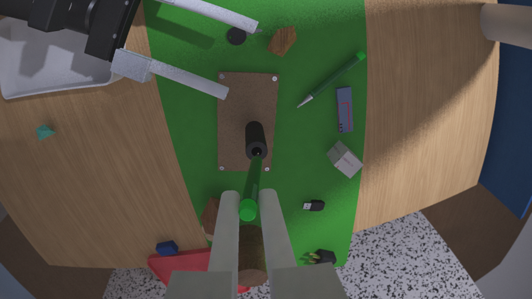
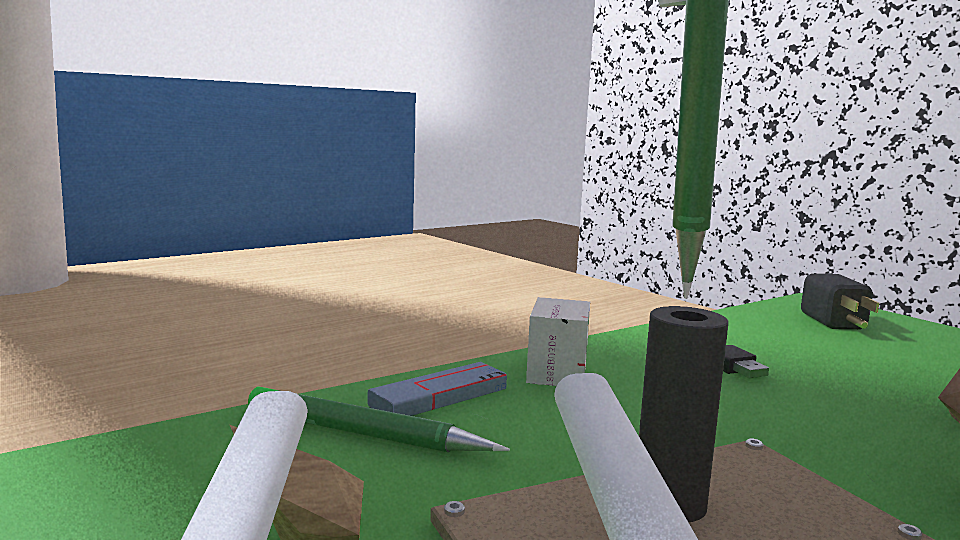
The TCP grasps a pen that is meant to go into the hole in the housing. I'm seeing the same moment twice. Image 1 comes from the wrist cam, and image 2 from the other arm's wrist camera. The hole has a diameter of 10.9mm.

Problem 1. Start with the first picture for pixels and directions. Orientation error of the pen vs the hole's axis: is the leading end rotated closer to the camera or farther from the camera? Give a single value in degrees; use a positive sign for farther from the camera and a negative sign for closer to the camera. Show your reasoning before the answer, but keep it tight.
If it were straight, the pen would be seen about 28° from end-on
It's seen about 19° from end-on
Its rear end leans 28 - 19 = 9° closer to the camera, so its leading end points farther from the camera
Final answer: 9
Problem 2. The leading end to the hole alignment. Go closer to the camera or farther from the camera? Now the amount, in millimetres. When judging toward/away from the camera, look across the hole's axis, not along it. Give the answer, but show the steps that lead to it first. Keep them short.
The first picture: leading end at [258, 153], hole at [256, 151]
The second picture: leading end at [685, 298], hole at [688, 315]
Let g be the gap along the axis, d the offset away from the first picture's camera, and s the offset to the right in the first picture
s ≈ 1.3 mm
In the first picture it looks 1.9 mm out along the axis: 0.46 g + 0.89 d - 0.01 s = 1.9
In the second picture it looks 5.2 mm out along the axis: 0.97 g + 0.2 d + 0.16 s = 5.2
Solving: g = 5.3 mm, d = -0.6 mm
Final answer: Farther, 0.6 mm
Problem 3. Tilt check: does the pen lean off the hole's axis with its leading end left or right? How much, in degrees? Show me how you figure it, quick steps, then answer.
Leading end at [258, 153]
50 mm back along its center line: [254, 173]
If it were straight, that would be at [261, 181]
The difference has a component of 6.2 px left
At about 1.24 px/mm, that's 6.2 / 1.24 = 5.0 mm
Its rear end leans asin(5.0 / 50) = 6° that way, so its leading end points right
Final answer: Right, 6 degrees
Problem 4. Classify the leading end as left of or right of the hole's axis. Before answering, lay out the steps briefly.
Leading end at [258, 153], hole at [256, 151]
Gap along the axis ≈ 5.2 mm
Pushed straight in, it lands at [257, 151]
Its miss has a component of 1.3 px right
Scale that way ≈ 0.98 px/mm
Offset = 1.3 / 0.98 = 1.3 mm
Final answer: Right
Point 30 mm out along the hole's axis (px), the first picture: [258, 166]
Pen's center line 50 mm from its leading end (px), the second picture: [697, 131]
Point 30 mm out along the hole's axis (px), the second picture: [699, 216]
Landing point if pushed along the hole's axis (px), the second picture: [684, 315]
